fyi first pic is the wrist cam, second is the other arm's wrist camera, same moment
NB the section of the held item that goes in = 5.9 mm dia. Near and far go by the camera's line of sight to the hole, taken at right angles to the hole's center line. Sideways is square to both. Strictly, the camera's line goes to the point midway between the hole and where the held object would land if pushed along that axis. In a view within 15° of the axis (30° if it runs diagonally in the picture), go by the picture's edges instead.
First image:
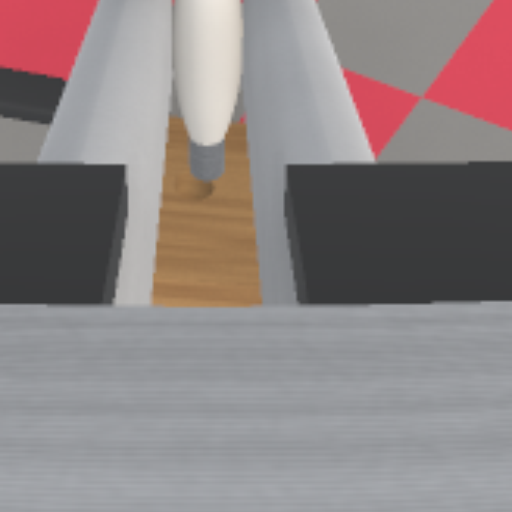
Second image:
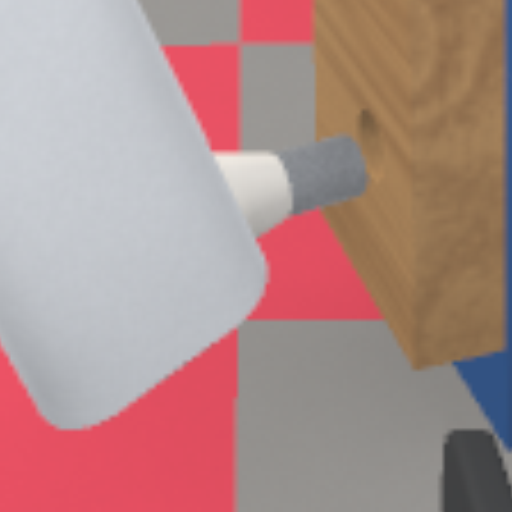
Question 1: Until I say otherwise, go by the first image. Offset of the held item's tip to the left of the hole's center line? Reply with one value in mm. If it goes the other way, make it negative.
-1.8
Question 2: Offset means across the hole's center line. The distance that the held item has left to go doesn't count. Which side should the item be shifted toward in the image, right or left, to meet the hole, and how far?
Left, 1.8 mm
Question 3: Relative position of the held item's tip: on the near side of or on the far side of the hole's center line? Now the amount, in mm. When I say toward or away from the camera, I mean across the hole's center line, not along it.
Far side, 3.4 mm
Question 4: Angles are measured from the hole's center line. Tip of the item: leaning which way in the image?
Right
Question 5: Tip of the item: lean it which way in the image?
Left
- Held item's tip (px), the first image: (207, 169)
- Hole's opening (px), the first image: (193, 185)
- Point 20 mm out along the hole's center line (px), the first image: (208, 96)
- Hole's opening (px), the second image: (371, 145)
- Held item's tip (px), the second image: (353, 164)
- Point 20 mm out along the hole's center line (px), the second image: (176, 183)
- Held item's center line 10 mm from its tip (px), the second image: (263, 190)
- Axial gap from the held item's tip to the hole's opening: 1.1 mm
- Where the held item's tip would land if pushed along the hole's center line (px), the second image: (363, 162)
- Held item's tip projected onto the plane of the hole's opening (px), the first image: (206, 174)
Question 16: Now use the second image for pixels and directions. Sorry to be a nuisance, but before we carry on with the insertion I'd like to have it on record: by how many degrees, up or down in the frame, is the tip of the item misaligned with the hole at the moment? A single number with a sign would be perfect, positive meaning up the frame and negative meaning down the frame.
+4.1°
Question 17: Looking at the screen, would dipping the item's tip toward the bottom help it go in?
Yes
